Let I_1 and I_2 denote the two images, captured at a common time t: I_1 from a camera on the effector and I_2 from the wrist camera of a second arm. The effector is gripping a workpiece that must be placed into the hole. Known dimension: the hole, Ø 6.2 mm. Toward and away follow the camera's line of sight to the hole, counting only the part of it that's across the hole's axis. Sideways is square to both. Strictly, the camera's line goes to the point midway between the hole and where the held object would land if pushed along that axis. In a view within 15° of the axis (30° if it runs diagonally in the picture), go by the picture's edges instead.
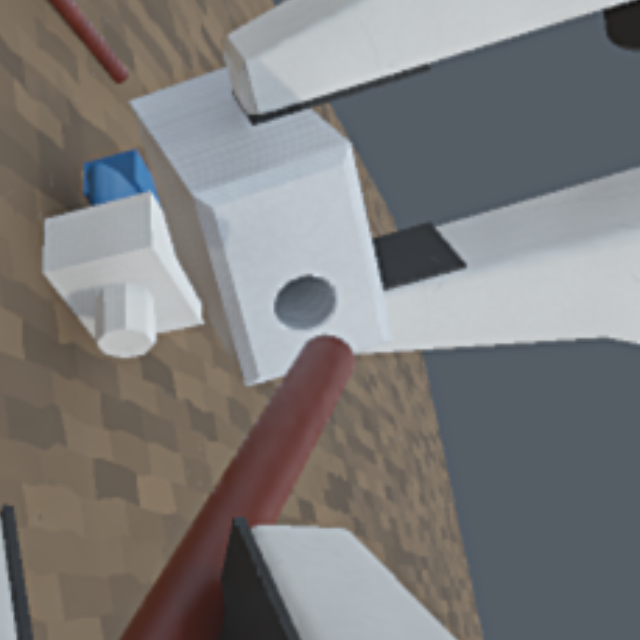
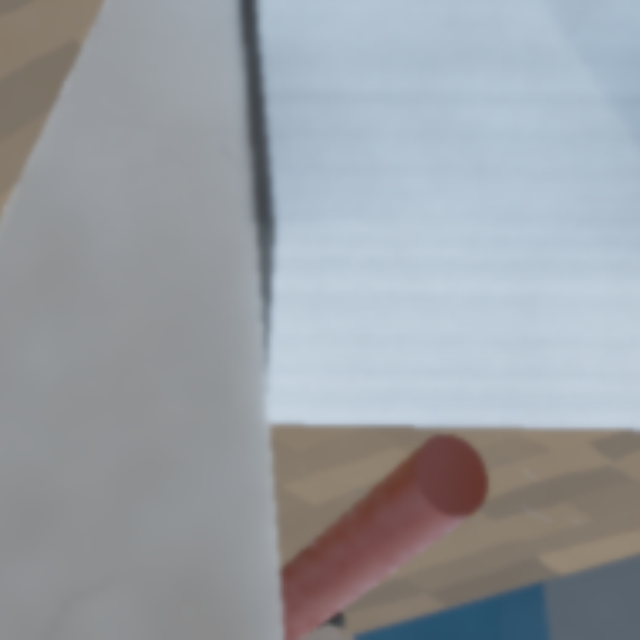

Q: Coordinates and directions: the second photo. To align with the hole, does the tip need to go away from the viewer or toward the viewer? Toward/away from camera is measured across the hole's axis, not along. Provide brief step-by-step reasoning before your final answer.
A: The second photo: tip at [451, 475], hole at [486, 337]
The first photo: tip at [327, 359], hole at [305, 304]
Let g be the gap along the axis, d the offset away from the second photo's camera, and s the offset to the right in the second photo
s ≈ -1.2 mm
In the second photo it looks 8.6 mm out along the axis: 0.75 g - 0.67 d - 0.01 s = 8.6
In the first photo it looks -1.3 mm across the axis (right is positive): -1.0 d - 0.06 s = -1.3
Solving: g = 12.7 mm, d = 1.4 mm
=> Toward
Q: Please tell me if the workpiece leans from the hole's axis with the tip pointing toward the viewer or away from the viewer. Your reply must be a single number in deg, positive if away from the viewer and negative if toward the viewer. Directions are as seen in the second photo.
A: -23
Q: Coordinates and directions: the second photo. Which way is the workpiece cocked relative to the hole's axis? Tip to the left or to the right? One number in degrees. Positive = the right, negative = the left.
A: 18
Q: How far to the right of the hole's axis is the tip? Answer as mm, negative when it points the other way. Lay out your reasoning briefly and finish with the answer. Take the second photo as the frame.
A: Tip at [451, 475], hole at [486, 337]
Gap along the axis ≈ 12.8 mm
Pushed straight in, it lands at [468, 316]
Its miss has a component of 20.5 px to the left
Scale that way ≈ 17.08 px/mm
Offset = 20.5 / 17.08 = 1.2 mm
=> -1.2
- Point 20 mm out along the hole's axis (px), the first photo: [375, 398]
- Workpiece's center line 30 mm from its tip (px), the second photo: [317, 582]
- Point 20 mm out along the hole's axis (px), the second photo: [459, 581]
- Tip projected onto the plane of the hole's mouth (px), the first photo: [287, 302]
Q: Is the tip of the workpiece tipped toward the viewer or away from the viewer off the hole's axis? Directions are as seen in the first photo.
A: Away
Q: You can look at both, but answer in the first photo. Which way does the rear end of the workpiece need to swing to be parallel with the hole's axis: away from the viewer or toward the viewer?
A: Away
